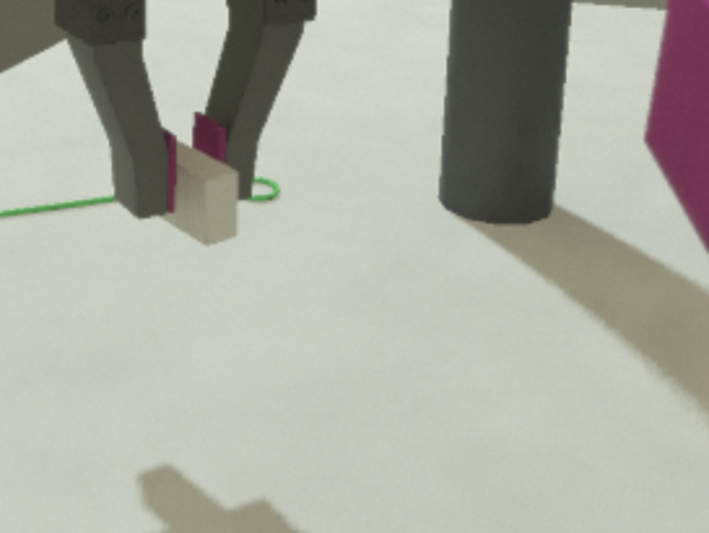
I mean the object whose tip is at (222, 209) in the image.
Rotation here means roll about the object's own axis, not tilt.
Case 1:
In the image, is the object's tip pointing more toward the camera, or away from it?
toward
